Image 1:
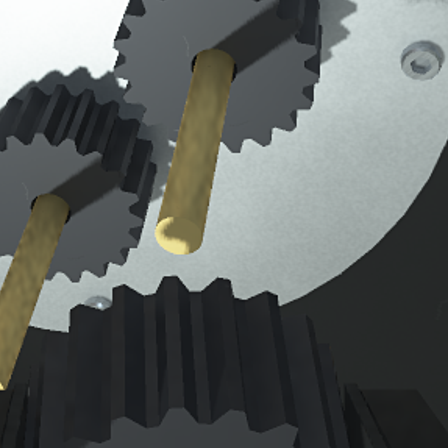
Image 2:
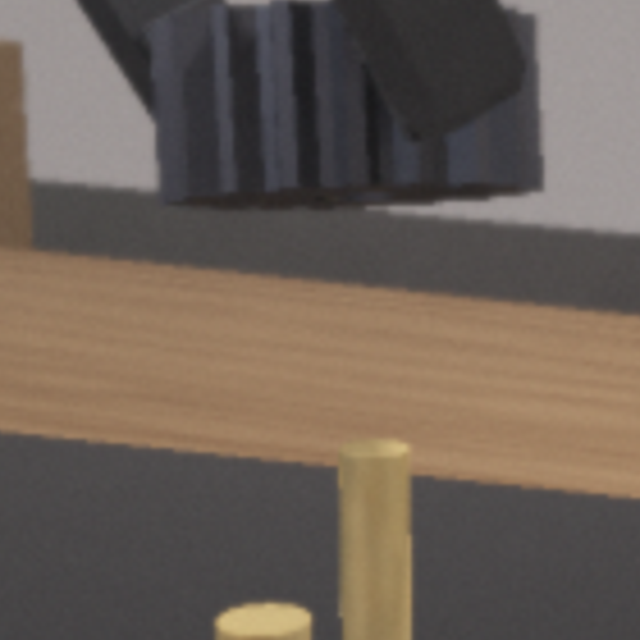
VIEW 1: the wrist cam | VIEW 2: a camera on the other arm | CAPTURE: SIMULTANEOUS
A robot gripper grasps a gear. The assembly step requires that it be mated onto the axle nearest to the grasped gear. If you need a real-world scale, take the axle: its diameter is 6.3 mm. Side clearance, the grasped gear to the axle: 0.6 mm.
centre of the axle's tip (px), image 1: (178, 236)
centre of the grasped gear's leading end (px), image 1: (182, 383)
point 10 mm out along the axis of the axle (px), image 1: (166, 292)
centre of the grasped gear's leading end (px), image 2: (354, 197)
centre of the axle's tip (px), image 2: (374, 448)
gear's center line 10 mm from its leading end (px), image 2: (348, 85)
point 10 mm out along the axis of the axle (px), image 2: (372, 340)
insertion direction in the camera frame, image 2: [-0.02, 0.98, 0.22]
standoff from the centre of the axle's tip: 22 mm
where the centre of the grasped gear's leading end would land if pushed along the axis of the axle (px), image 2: (358, 439)
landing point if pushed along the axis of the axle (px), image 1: (206, 242)
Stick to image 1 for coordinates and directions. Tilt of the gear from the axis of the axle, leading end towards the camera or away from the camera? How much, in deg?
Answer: towards, 3 deg
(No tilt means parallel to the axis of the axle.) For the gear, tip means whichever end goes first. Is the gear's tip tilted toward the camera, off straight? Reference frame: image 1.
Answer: Yes.
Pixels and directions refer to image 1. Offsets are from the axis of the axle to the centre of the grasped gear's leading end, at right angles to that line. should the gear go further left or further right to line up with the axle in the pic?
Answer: further left
